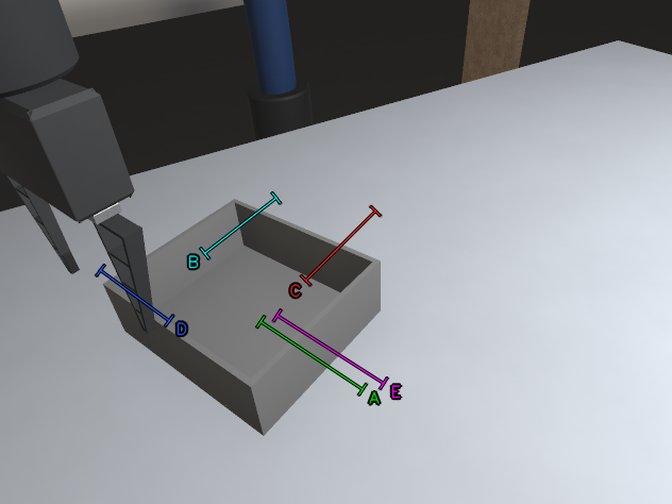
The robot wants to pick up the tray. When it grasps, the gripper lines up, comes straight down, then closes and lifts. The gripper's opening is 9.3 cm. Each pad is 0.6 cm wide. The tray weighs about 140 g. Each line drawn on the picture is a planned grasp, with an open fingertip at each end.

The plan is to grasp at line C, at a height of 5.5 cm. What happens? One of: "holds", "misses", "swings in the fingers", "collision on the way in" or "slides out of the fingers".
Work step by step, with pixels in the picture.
Open fingertips: [305, 280] and [375, 211]
Way in: clear.
Between the pads: nothing. They close 0.5 cm short of it.
Answer: misses
